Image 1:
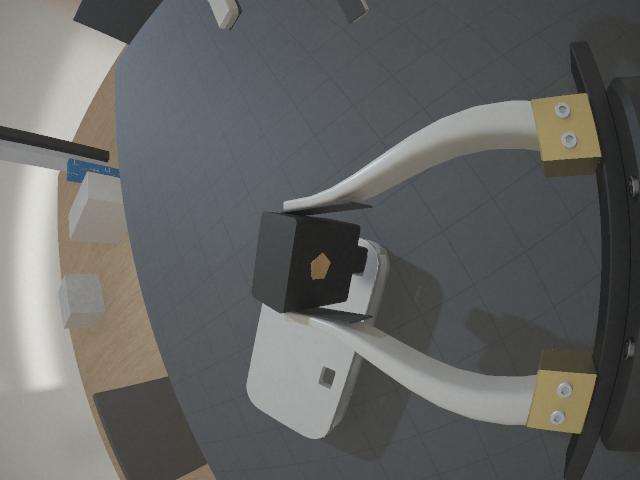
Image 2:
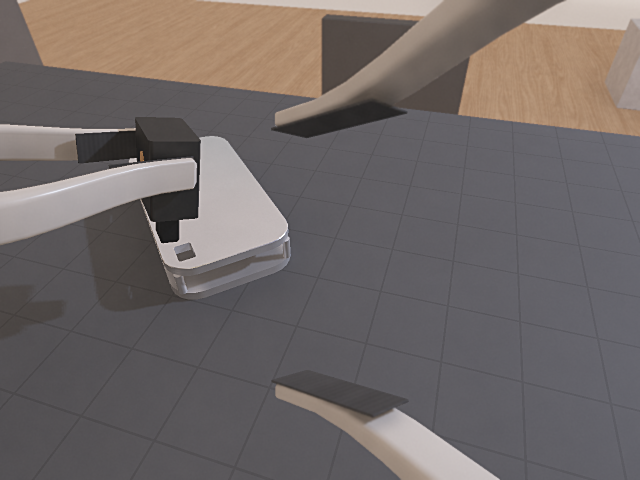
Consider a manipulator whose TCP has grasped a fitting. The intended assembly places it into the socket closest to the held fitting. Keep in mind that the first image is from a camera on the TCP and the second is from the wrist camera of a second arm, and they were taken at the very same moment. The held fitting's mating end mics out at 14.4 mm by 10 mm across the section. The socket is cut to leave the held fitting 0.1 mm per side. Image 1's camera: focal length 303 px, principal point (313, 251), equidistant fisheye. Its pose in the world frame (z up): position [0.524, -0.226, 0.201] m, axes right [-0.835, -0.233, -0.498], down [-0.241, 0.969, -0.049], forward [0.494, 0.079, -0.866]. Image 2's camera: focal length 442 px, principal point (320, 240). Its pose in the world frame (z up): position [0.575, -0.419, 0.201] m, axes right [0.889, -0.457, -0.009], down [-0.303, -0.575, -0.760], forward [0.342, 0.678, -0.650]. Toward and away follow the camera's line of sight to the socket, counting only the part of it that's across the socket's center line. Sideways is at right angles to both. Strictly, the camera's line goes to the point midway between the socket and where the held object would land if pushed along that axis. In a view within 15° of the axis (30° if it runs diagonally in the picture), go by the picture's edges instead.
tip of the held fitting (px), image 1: (359, 258)
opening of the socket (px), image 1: (358, 264)
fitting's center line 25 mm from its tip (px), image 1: (329, 259)
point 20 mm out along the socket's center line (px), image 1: (344, 263)
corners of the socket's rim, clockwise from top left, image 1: (353, 250), (368, 254), (362, 277), (347, 273)
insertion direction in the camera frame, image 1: [0.50, 0.05, 0.87]
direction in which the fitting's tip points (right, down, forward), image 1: [0.71, 0.00, 0.71]
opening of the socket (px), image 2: (184, 251)
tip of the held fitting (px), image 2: (167, 236)
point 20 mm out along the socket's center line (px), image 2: (177, 225)
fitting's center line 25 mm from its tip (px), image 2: (167, 195)
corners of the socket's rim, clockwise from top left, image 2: (173, 247), (190, 242), (196, 256), (179, 262)
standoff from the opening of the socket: 18.0 mm
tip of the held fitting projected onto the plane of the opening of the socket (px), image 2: (174, 260)
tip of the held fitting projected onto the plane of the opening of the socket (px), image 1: (370, 259)
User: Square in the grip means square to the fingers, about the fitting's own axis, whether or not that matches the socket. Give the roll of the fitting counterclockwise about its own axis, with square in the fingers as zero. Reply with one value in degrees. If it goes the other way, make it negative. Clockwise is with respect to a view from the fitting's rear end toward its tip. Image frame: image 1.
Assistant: -13.3
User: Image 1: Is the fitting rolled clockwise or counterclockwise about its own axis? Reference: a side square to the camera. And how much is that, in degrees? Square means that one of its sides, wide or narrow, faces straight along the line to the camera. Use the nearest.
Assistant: 15.2° clockwise
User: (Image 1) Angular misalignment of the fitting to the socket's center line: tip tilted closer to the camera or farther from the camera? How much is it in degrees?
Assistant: 15.0° closer
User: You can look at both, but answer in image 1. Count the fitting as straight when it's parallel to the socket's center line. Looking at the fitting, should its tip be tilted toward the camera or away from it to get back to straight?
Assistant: away
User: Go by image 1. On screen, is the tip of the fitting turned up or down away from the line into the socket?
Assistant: up
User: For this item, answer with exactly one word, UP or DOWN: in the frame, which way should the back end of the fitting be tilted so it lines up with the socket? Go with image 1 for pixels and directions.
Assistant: UP
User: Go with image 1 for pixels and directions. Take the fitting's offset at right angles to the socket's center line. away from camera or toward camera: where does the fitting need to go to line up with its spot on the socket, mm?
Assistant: away from camera, 7.9 mm
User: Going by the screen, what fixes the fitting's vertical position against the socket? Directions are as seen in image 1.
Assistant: Bring it lower
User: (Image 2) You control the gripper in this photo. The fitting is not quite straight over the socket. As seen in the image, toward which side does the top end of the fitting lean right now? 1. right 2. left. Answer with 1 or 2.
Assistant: 1
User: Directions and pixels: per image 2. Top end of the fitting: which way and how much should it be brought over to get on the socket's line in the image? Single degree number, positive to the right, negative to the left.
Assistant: -13.6°
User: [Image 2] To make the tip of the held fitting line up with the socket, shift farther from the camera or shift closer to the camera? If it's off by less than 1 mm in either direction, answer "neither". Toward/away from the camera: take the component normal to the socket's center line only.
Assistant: farther
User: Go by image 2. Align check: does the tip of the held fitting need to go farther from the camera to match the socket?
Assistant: yes
